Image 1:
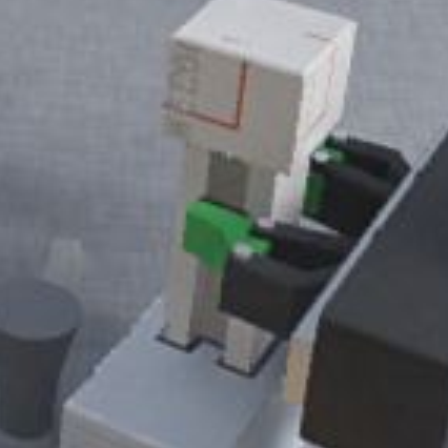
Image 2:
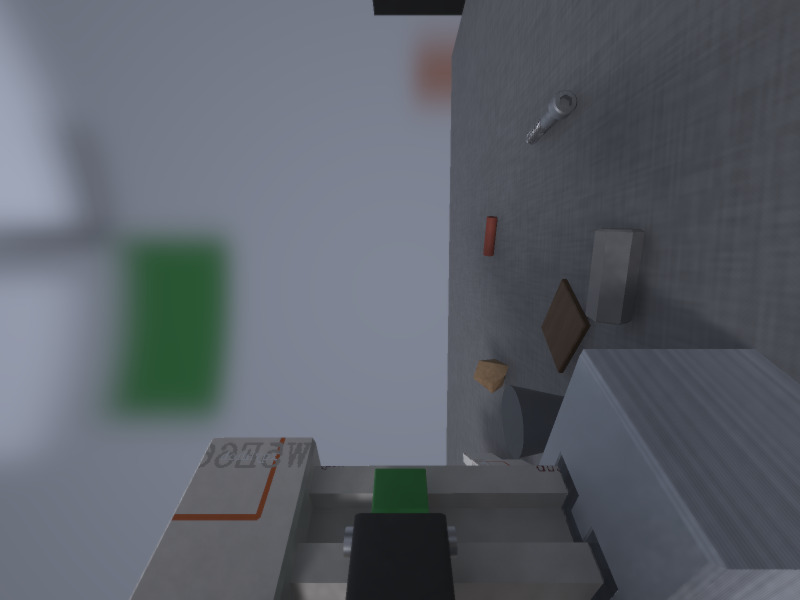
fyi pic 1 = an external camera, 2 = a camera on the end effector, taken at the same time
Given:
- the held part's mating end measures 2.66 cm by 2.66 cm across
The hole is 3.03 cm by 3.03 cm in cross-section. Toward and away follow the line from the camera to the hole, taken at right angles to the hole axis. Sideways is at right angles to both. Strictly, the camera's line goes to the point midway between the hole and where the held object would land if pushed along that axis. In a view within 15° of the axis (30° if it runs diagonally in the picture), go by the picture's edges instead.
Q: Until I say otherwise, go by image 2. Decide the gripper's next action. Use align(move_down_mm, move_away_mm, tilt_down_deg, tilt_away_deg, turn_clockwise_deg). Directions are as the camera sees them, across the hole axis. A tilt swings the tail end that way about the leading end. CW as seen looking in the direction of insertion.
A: align(-0.3, -0.9, 0, 0, 0)
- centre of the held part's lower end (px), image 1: (223, 332)
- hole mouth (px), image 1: (225, 331)
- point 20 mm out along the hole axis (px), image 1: (232, 274)
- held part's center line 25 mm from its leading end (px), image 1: (233, 261)
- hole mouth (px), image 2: (568, 539)
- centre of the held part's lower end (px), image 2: (566, 540)
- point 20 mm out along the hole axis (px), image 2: (494, 539)
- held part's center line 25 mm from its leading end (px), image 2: (474, 540)
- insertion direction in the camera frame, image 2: [1.00, 0.00, 0.00]
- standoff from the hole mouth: 0.2 mm
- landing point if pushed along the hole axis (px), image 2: (567, 540)
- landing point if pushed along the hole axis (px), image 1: (223, 333)
